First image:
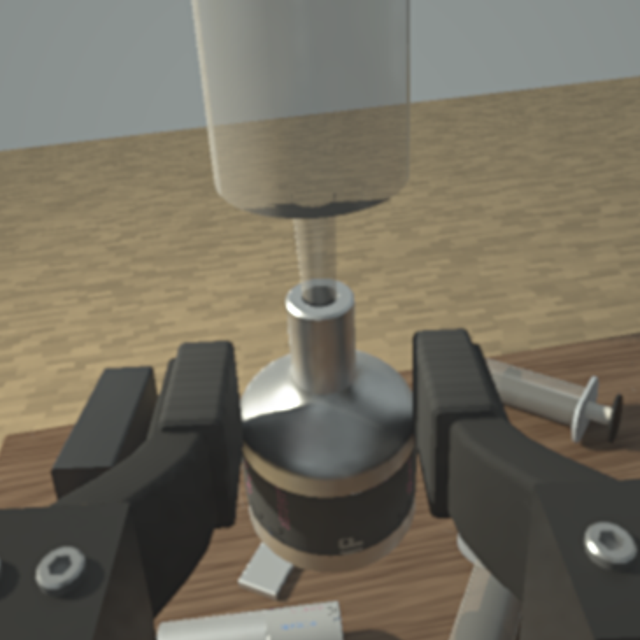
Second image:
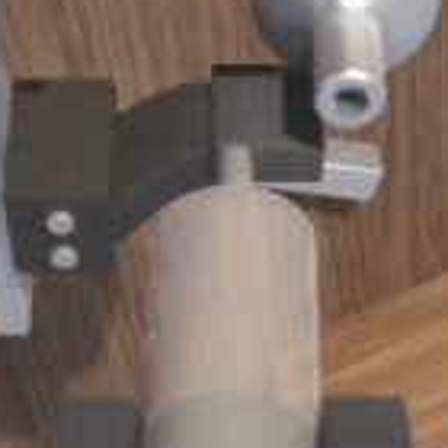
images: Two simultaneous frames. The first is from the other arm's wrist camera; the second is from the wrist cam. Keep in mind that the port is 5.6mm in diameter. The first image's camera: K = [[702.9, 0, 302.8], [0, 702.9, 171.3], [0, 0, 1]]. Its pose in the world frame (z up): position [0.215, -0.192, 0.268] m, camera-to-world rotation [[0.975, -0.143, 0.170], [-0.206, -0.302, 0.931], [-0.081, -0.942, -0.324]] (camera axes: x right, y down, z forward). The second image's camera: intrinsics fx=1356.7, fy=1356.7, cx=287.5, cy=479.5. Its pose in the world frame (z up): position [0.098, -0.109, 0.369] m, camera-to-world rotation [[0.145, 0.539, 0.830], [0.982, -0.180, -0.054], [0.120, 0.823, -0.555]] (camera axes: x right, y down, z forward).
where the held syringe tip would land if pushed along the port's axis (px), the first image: (323, 371)
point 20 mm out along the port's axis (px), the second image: (355, 203)
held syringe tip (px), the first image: (319, 293)
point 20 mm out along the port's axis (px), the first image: (312, 175)
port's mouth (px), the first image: (320, 296)
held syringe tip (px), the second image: (235, 156)
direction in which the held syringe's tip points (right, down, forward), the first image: [0.06, 0.90, 0.43]
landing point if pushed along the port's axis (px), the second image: (236, 97)
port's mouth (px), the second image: (350, 102)
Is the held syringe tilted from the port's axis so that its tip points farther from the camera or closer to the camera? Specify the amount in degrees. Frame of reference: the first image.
0°
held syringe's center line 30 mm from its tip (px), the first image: (304, 52)
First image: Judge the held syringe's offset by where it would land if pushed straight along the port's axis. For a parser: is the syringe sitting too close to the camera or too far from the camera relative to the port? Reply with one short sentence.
It is too close to the camera.
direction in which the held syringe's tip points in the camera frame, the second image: [-0.01, -0.84, 0.55]
